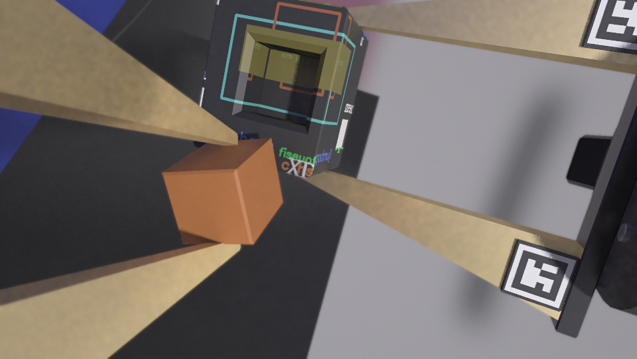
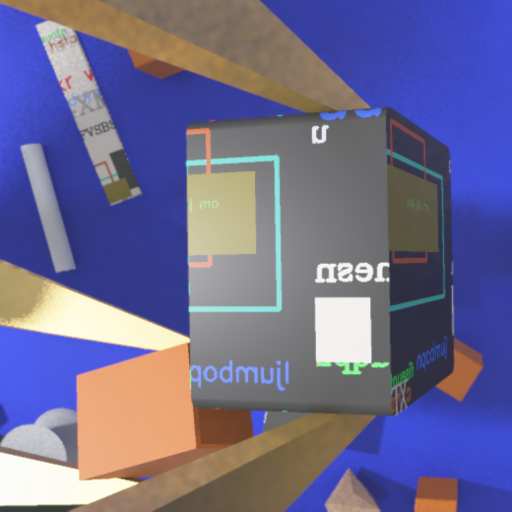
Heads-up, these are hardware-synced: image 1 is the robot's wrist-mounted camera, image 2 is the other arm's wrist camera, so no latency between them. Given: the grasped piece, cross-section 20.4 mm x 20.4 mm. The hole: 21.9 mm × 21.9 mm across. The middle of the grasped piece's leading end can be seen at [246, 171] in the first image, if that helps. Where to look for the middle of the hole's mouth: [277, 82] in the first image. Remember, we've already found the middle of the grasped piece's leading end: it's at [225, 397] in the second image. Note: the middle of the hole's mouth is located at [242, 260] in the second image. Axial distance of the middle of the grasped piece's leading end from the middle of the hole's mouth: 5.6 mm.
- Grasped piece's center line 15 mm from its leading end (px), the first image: [225, 191]
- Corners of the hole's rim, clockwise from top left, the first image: [252, 39], [319, 52], [303, 126], [238, 110]
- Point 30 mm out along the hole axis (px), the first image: [231, 67]
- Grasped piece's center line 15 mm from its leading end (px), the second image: [160, 415]
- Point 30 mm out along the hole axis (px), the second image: [115, 263]
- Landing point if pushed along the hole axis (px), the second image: [249, 398]
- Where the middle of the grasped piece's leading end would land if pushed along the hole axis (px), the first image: [254, 170]
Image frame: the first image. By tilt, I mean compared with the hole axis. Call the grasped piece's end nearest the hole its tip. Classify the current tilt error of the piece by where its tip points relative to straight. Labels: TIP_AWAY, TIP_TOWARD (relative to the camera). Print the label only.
TIP_AWAY
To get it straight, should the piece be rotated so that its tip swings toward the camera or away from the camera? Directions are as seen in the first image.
Toward the camera
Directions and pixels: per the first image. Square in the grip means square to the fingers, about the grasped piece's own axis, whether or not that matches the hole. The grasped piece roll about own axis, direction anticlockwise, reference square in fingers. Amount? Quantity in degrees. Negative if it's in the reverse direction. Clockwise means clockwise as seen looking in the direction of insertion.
0
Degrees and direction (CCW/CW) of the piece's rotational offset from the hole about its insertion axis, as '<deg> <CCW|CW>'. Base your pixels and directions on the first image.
17 CCW
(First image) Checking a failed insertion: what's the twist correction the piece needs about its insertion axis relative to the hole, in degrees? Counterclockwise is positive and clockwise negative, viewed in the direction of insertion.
-17°
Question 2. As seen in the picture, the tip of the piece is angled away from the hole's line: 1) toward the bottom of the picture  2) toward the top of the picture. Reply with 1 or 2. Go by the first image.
2
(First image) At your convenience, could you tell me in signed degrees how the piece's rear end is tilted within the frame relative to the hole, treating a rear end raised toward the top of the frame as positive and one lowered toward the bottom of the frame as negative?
-16°
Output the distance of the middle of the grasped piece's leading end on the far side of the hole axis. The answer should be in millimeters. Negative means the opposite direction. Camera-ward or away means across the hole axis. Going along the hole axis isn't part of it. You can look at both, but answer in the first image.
7.2
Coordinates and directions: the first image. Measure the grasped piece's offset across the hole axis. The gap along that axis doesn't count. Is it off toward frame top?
No
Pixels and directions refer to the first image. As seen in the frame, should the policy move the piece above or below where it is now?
Above
